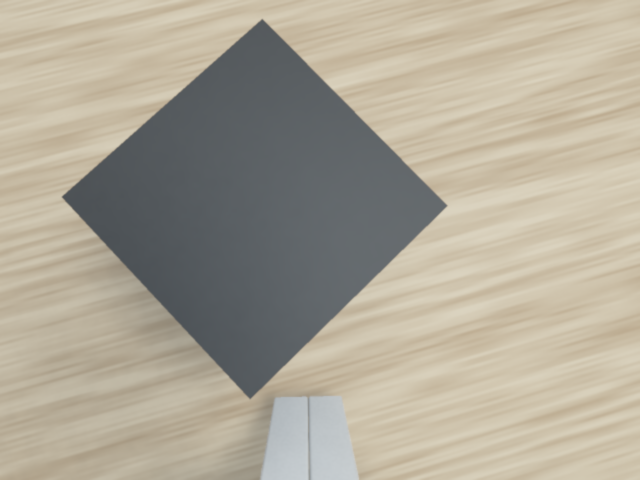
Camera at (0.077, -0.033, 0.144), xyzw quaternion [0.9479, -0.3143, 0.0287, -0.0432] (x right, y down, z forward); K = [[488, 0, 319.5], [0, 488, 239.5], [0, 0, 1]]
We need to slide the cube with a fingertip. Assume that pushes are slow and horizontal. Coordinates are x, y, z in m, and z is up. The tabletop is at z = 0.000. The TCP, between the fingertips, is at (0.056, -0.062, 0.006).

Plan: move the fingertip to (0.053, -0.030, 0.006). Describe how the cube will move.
It slides, and turns clockwise by about 20° (seen from above).
